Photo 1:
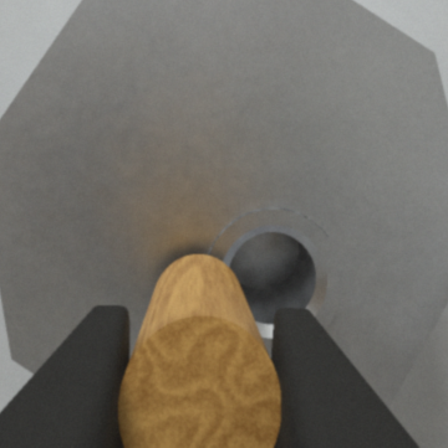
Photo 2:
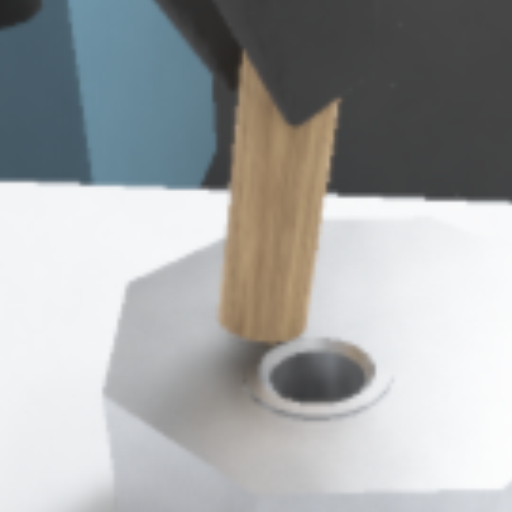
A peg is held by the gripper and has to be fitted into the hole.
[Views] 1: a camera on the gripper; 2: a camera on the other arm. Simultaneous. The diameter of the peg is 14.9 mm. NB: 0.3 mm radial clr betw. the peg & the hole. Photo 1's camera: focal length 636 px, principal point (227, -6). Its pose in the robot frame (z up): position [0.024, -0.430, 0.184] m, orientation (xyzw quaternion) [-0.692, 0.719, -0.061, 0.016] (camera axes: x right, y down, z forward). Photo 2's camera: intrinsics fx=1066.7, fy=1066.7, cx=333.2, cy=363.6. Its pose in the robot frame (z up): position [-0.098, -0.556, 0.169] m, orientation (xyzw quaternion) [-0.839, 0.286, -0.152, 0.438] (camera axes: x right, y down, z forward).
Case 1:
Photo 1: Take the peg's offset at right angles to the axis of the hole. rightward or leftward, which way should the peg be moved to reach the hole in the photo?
rightward
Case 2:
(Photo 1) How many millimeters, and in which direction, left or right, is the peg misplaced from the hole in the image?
13.2 mm, left
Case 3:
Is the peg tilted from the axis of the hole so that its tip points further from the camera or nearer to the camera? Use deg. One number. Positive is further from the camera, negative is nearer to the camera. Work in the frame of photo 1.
10
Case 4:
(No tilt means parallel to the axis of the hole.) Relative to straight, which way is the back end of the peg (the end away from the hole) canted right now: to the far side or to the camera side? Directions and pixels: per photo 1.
Camera side
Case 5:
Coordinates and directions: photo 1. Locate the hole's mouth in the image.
(273, 281)
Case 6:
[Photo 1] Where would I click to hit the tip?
(197, 302)
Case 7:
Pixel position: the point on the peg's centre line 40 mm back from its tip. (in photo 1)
(199, 374)
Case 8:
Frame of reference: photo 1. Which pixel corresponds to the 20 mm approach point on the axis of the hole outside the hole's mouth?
(292, 329)
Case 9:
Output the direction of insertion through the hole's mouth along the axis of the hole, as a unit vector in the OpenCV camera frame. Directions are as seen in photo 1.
[-0.06, 0.11, 0.99]
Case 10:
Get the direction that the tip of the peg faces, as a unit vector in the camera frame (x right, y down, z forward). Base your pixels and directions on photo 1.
[-0.05, 0.28, 0.96]
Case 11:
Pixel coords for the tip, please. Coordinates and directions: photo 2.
(262, 321)
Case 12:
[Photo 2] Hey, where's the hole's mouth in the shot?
(317, 369)
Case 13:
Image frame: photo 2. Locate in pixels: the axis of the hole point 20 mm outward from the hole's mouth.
(316, 260)
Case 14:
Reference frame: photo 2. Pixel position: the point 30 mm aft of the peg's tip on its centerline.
(283, 146)
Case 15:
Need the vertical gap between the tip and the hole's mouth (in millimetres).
3.2 mm
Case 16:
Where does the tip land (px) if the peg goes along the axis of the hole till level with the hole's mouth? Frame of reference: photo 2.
(263, 337)
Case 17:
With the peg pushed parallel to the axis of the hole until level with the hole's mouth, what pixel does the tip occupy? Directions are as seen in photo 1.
(197, 295)
